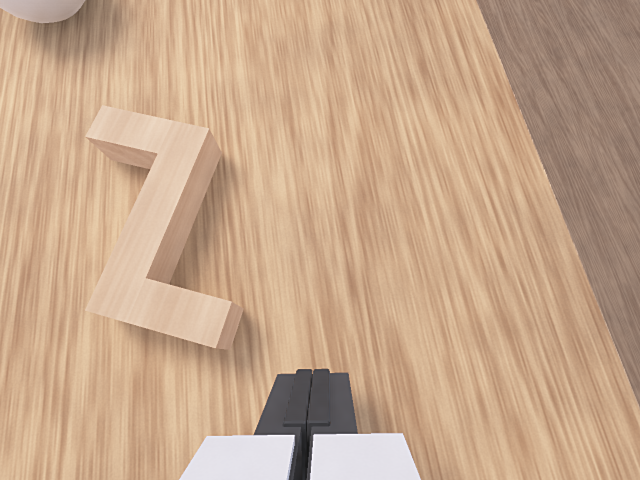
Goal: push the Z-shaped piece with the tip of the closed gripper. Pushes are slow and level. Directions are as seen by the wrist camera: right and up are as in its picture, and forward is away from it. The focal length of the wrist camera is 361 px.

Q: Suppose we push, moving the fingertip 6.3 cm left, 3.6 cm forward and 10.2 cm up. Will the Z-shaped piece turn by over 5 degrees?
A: Yes
